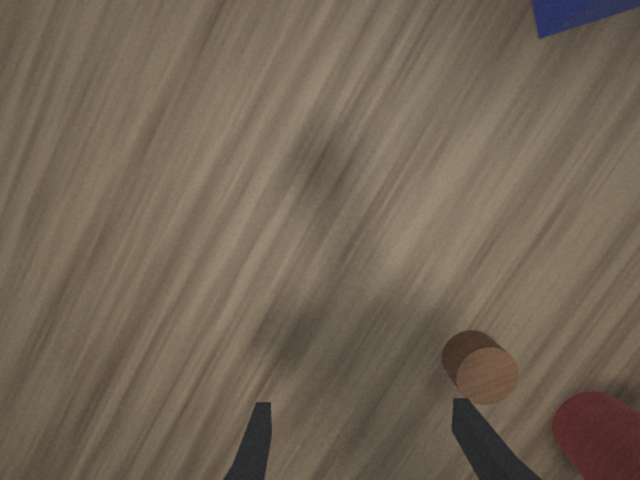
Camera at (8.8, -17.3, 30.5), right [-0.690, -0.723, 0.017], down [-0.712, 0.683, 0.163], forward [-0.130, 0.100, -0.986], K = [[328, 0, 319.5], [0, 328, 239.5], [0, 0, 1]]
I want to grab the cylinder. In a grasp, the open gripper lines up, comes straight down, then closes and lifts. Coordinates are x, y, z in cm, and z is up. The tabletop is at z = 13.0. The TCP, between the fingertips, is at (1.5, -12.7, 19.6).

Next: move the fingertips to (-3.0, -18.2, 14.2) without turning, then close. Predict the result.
It slips out as the fingers close.
